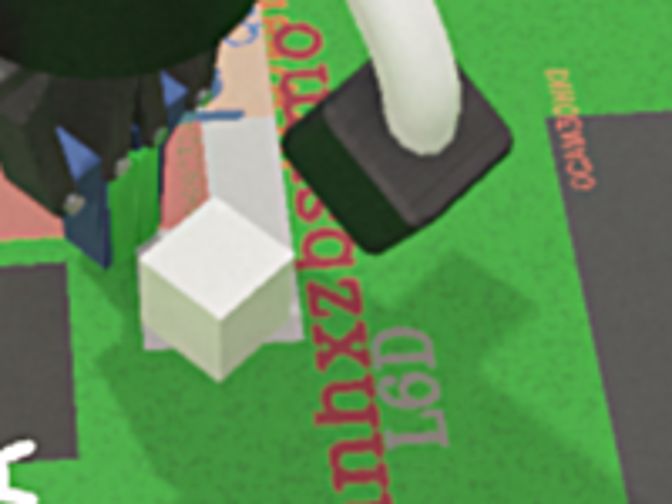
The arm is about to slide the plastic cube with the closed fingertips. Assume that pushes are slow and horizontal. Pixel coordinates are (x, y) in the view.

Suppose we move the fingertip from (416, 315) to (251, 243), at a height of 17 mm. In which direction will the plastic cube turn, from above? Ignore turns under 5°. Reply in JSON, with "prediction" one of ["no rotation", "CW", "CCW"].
{"prediction": "CCW"}

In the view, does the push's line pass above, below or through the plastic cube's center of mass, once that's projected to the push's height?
Above it
